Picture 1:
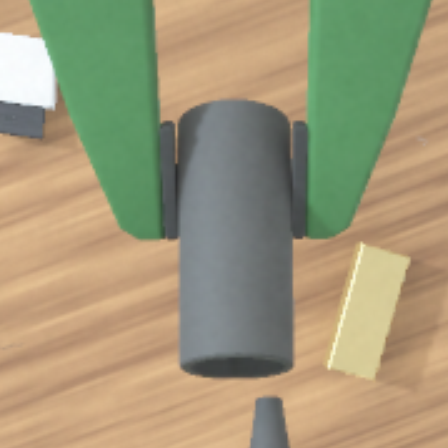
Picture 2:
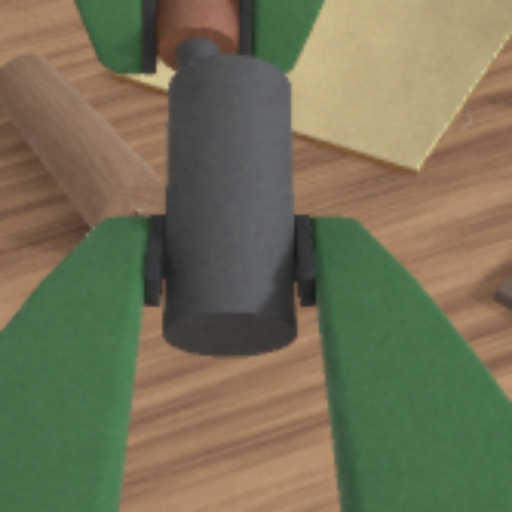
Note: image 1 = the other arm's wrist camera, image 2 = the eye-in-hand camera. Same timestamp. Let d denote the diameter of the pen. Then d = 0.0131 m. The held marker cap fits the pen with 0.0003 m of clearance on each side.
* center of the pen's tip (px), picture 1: (268, 398)
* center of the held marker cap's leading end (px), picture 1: (237, 368)
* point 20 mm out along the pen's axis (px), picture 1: (267, 267)
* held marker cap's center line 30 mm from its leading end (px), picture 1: (234, 164)
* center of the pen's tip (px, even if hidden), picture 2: (196, 102)
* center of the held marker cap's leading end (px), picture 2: (229, 87)
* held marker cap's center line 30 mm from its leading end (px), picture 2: (229, 292)
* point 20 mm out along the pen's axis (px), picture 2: (194, 224)
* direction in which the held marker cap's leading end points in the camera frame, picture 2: [0.00, -0.92, 0.39]
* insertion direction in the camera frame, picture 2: [0.00, -0.90, 0.44]
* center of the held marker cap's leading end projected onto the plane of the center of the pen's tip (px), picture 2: (229, 67)
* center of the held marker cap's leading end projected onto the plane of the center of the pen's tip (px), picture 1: (237, 391)

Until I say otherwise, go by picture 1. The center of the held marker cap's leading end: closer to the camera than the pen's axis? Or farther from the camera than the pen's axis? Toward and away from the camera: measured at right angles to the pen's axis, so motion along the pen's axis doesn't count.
closer

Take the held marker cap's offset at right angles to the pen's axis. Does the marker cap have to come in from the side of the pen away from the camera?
No

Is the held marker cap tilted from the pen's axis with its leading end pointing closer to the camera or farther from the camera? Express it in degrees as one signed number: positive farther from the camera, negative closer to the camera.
-3.1

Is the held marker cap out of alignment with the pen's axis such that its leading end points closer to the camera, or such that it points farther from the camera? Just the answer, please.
closer

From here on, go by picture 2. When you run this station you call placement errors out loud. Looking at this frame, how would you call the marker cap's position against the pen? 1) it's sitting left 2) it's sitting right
2

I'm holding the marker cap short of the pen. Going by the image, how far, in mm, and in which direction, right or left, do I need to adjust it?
4.6 mm, left
